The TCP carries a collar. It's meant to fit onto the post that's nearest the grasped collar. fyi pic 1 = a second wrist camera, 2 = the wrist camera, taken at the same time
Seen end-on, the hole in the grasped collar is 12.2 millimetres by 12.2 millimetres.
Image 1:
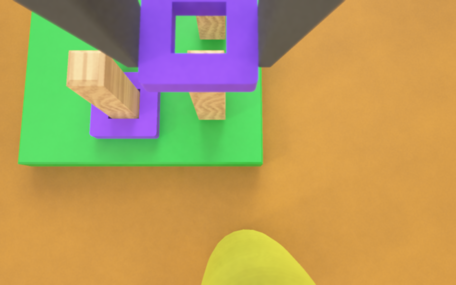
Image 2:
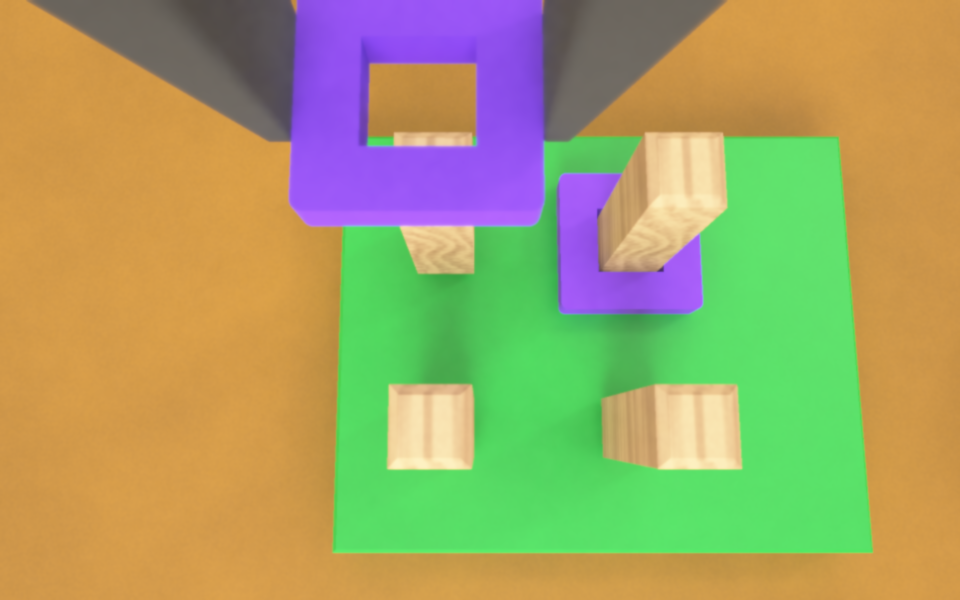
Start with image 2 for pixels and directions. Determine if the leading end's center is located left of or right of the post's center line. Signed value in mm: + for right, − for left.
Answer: 0.0
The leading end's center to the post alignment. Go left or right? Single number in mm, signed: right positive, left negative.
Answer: 0.0
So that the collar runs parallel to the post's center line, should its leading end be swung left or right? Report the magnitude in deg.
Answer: 0°
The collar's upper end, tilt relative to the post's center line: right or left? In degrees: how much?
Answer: 0°
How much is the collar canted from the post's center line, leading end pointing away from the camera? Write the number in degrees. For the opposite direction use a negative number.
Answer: 0
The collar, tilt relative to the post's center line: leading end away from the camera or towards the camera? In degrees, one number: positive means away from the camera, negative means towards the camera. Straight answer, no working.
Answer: 0
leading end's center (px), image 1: (200, 39)
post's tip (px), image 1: (205, 66)
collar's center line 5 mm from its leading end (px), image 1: (199, 29)
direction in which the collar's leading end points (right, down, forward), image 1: [0.00, 0.16, 0.99]
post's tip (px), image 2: (432, 166)
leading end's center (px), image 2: (422, 114)
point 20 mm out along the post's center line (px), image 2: (421, 103)
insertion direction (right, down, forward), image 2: [0.00, 0.17, 0.99]
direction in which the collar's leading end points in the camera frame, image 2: [0.00, 0.16, 0.99]
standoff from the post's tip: 17.3 mm
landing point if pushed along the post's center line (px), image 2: (432, 166)
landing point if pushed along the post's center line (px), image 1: (205, 66)
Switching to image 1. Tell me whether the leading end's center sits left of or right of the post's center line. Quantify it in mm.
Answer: 0.0 mm
